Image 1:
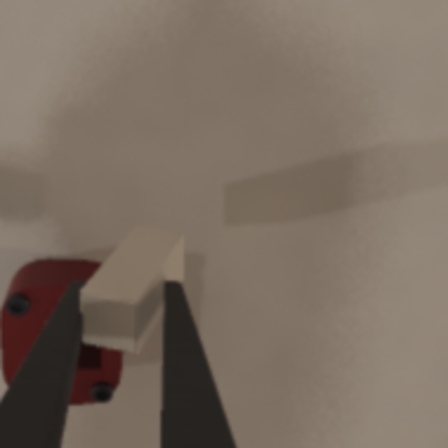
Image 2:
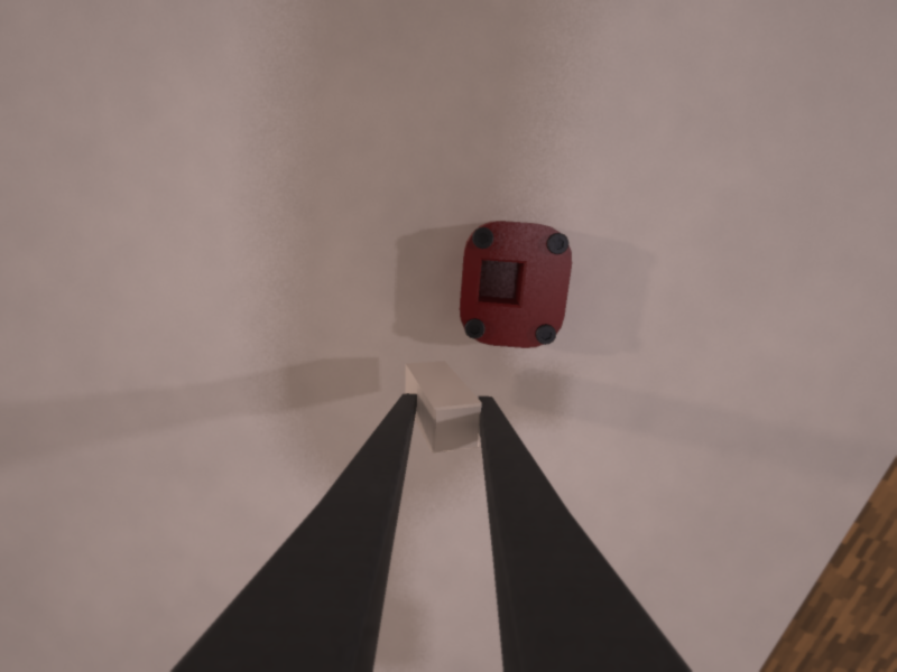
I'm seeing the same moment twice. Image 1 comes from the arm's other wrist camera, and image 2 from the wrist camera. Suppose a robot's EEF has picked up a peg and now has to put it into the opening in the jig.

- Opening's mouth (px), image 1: (77, 350)
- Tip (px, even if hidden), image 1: (160, 250)
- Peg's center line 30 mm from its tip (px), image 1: (117, 311)
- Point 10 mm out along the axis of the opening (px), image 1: (73, 374)
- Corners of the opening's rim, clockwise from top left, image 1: (53, 330), (101, 331), (101, 370), (54, 369)
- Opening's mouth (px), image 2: (501, 283)
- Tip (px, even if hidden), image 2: (424, 380)
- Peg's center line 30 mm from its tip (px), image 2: (451, 420)
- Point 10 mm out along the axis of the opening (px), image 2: (503, 287)
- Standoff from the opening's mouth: 2.3 mm
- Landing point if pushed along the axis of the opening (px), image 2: (425, 377)
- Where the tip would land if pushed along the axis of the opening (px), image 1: (160, 246)
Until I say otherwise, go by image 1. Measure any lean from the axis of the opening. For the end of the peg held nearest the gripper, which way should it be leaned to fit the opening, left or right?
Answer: right
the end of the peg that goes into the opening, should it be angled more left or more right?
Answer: left
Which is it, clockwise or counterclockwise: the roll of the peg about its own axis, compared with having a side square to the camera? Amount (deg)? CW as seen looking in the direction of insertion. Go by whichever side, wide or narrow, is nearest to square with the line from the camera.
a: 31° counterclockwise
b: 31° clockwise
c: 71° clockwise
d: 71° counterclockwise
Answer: a
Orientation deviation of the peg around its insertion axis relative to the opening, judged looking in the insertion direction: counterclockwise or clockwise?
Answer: counterclockwise
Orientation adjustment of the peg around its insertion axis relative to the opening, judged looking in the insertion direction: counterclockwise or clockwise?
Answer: clockwise
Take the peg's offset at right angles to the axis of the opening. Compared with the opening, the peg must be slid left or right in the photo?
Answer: Left
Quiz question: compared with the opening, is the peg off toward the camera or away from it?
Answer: Toward it
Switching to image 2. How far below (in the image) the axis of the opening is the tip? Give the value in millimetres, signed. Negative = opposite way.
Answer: 32.2
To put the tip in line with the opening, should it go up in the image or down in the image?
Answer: Up
